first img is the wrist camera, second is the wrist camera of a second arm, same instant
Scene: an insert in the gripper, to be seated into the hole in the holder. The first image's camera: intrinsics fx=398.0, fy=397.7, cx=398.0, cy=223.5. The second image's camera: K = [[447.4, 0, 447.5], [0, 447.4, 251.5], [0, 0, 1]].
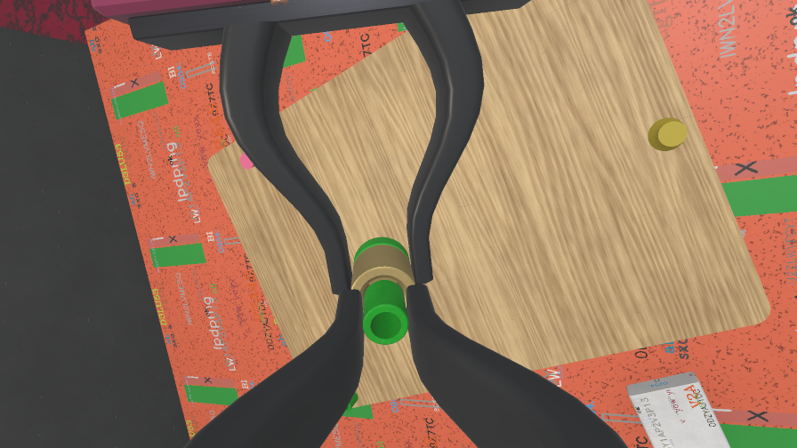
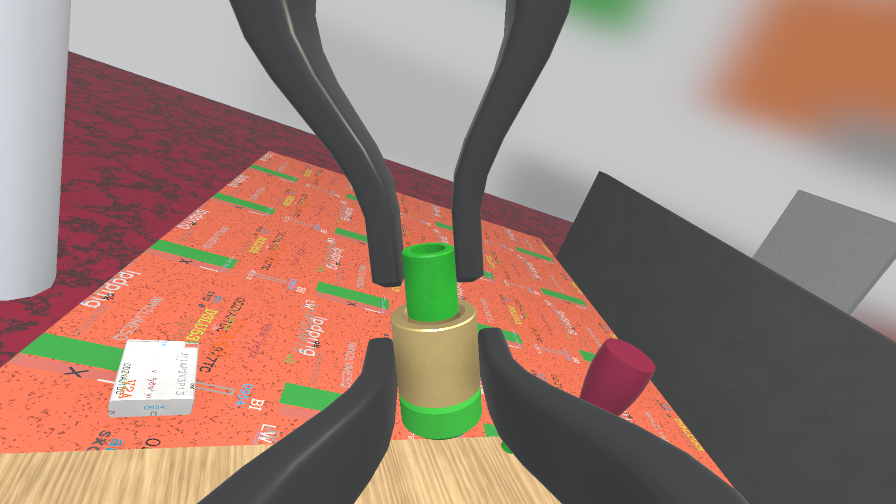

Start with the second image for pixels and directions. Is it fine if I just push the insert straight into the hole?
Yes. It's lined up and straight, so guide it straight in.
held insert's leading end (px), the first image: (384, 298)
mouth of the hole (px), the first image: (383, 298)
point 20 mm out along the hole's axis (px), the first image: (385, 329)
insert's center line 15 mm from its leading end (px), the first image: (385, 321)
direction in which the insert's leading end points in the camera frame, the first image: [-0.06, -0.29, 0.95]
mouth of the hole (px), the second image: (433, 311)
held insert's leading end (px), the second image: (433, 311)
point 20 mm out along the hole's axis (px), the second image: (427, 240)
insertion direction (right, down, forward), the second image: [0.07, 0.96, 0.26]
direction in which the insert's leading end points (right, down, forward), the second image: [0.07, 0.96, 0.26]
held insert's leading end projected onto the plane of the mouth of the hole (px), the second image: (433, 311)
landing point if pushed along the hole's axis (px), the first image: (384, 298)
